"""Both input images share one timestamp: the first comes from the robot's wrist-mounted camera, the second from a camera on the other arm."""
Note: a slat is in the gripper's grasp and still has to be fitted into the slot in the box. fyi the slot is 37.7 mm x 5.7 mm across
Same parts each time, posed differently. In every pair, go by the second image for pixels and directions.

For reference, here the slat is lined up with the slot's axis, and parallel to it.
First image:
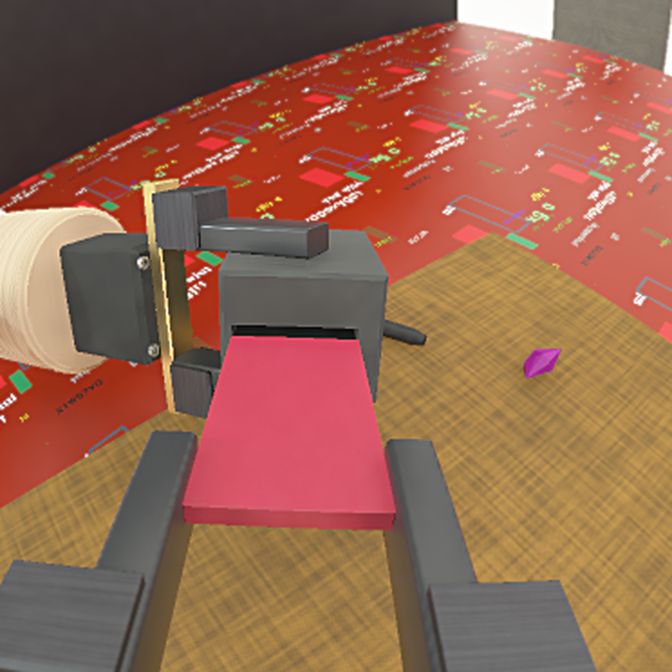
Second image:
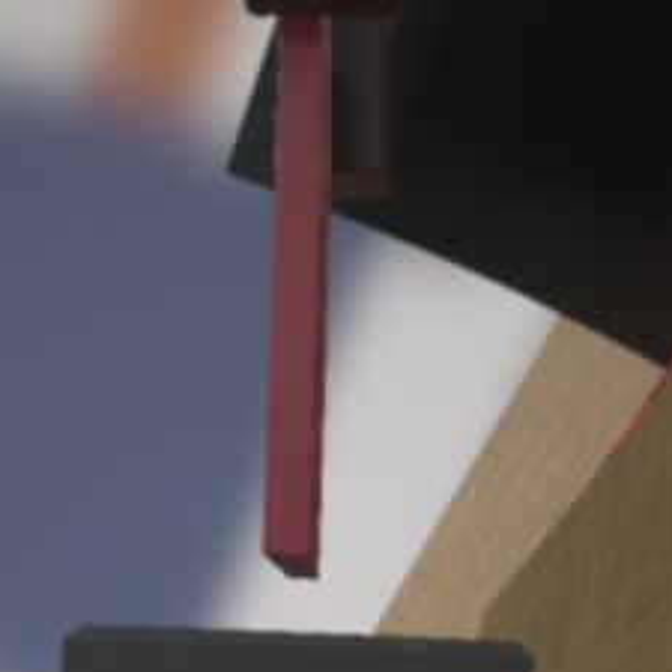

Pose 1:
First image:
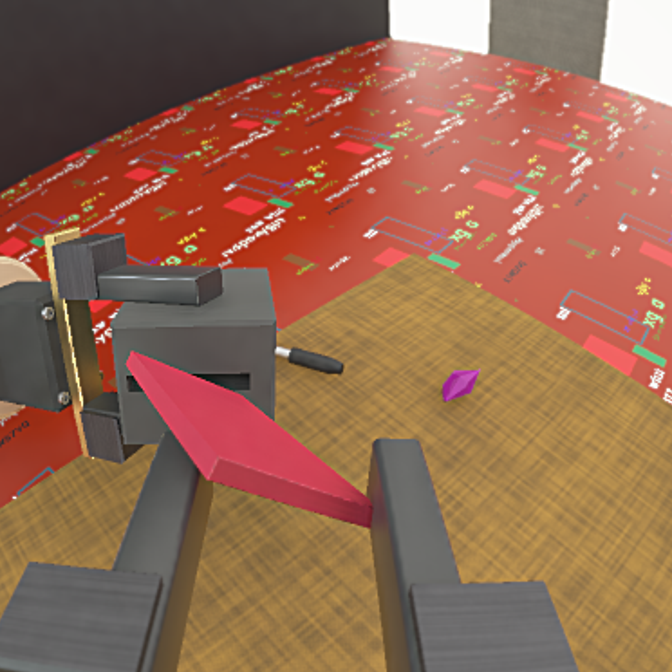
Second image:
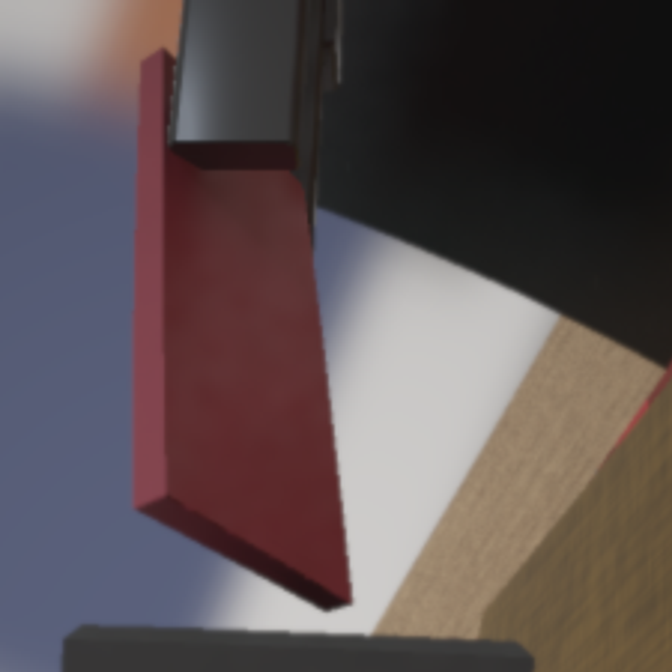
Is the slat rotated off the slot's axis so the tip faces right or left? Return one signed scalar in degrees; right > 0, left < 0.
6

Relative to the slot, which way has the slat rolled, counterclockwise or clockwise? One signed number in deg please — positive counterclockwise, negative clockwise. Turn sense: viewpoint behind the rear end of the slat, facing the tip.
-29

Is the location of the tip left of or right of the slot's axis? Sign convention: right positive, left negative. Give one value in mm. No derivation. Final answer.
-4

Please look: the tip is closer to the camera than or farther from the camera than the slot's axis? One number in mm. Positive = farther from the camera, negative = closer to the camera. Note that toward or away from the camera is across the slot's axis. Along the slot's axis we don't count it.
0

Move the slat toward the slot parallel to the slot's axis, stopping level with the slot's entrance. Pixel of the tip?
(254, 630)

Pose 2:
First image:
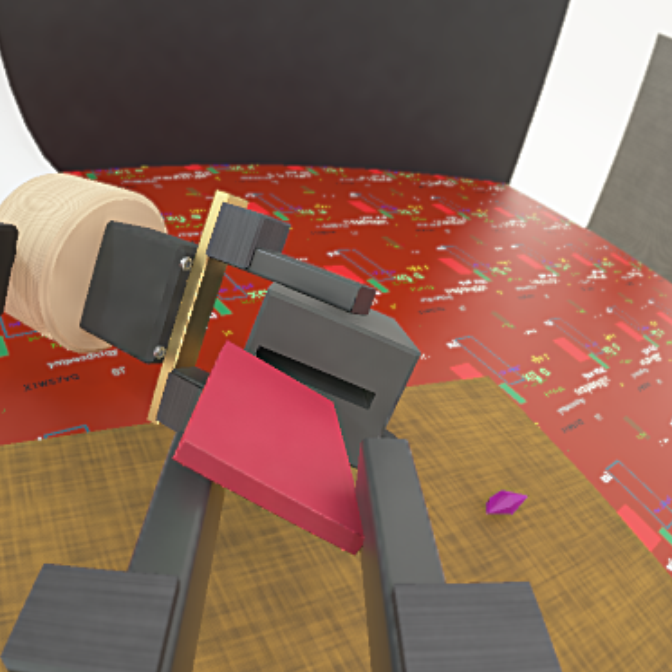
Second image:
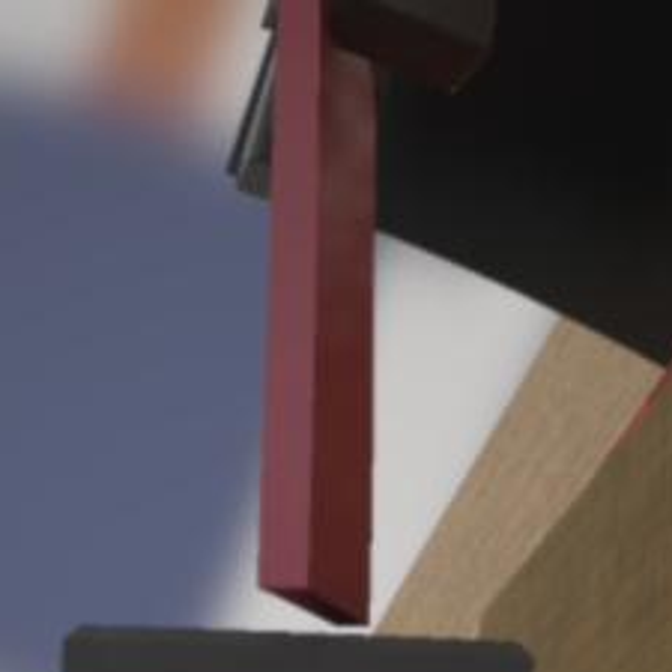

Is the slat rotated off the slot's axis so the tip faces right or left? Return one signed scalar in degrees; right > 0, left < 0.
0

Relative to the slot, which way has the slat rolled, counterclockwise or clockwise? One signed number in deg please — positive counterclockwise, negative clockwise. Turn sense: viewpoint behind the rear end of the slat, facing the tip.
-9

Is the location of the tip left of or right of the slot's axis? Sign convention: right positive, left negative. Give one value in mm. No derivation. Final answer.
3

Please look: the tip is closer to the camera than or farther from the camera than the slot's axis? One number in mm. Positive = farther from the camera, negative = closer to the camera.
-10

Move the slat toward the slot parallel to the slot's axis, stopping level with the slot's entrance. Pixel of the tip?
(323, 632)
